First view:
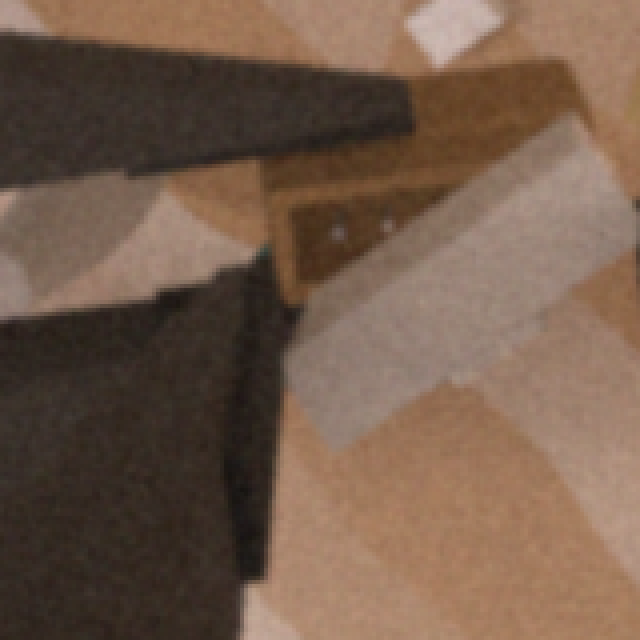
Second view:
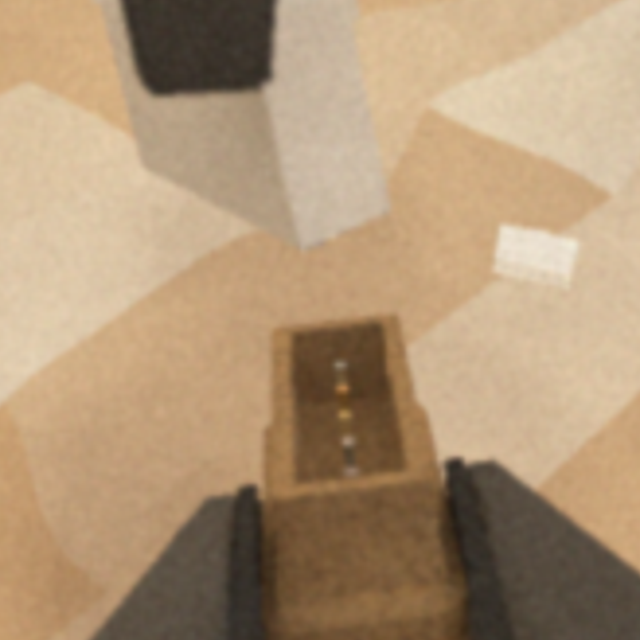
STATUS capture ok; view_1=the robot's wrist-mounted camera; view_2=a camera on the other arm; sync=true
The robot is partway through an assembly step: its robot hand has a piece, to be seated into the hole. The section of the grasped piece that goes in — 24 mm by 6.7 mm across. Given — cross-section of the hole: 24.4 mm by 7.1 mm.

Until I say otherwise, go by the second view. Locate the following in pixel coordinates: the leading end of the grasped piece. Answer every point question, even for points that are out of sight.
(258, 191)
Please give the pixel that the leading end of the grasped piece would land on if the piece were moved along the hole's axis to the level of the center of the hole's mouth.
(280, 387)
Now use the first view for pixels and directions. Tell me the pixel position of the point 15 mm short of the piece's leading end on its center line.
(461, 299)
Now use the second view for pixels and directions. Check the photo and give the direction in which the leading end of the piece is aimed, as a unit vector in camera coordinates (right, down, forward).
[0.18, 0.94, 0.27]
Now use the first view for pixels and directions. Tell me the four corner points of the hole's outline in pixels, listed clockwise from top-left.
(286, 206), (575, 164), (584, 244), (298, 287)
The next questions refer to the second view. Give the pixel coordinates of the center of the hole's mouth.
(343, 394)
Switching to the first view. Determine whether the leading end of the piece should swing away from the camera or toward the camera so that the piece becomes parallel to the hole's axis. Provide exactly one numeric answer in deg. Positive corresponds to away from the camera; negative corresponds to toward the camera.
-6
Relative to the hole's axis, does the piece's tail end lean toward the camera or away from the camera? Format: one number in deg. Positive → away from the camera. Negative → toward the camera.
-6
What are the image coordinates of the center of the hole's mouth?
(437, 225)
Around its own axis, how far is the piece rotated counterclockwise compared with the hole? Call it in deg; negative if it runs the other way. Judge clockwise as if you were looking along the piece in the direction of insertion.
28
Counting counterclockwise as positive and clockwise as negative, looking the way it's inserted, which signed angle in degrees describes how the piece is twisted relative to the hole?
28°
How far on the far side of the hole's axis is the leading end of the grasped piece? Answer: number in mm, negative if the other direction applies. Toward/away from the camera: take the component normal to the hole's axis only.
-4
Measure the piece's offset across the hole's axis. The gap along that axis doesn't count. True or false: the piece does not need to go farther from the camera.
False
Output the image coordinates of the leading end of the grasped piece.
(467, 236)
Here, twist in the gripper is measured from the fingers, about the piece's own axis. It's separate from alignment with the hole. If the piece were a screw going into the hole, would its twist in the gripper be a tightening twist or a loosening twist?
It would be a loosening twist of 28 degrees.
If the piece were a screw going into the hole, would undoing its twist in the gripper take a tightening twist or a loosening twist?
It would take a tightening twist of 28 degrees.
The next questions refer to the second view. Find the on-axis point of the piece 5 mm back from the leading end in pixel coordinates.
(242, 123)
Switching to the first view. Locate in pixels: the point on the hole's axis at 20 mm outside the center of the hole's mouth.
(447, 327)
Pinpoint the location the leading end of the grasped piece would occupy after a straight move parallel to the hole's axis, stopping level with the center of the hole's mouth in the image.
(458, 172)
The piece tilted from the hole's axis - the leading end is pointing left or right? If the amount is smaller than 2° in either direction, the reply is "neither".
right
